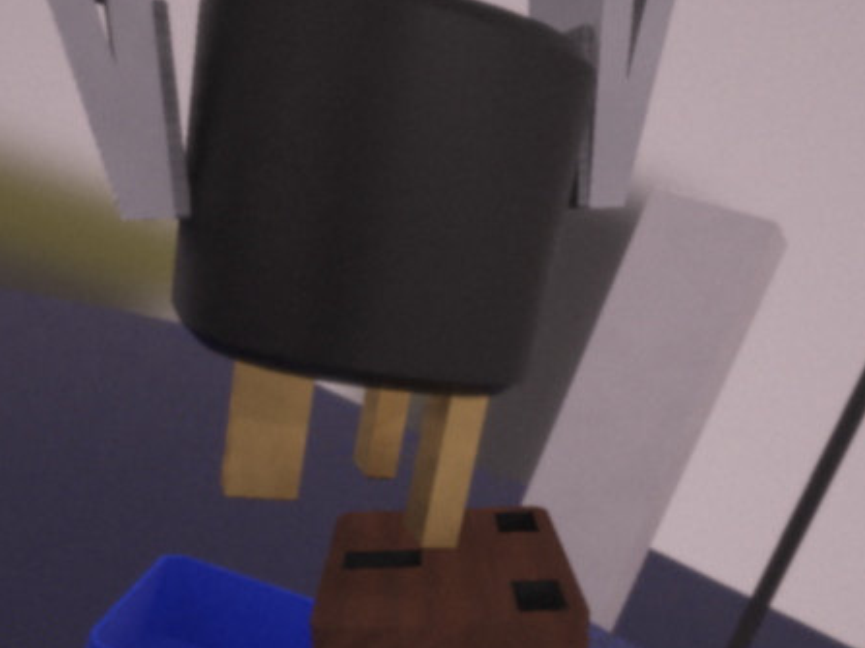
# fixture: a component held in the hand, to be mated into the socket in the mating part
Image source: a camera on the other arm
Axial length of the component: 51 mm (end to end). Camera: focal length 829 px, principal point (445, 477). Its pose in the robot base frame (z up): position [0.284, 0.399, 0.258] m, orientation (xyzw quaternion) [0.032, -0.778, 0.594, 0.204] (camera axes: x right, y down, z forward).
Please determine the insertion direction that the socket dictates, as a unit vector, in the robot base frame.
[-0.39, 0.00, -0.92]
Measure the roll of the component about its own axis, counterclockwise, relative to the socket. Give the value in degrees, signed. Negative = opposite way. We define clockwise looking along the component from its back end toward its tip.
+20
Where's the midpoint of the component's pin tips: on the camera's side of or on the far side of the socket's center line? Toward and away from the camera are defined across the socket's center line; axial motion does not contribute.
Far side
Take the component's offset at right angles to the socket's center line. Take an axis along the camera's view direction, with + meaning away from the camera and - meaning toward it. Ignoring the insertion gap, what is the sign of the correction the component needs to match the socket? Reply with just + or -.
-
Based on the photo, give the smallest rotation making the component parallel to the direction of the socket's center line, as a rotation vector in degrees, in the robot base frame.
[2, 12, -1]
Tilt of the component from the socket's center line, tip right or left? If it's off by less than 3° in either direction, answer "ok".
Left
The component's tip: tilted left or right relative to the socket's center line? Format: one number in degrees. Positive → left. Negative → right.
+12
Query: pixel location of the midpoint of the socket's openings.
(445, 557)
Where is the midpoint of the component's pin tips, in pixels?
(322, 498)
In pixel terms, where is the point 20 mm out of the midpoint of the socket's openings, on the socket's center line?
(441, 390)
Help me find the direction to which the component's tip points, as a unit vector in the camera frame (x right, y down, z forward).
[-0.19, 0.94, 0.29]
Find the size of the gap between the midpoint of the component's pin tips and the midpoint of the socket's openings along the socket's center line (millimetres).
7
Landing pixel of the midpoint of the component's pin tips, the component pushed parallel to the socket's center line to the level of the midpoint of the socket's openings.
(326, 553)
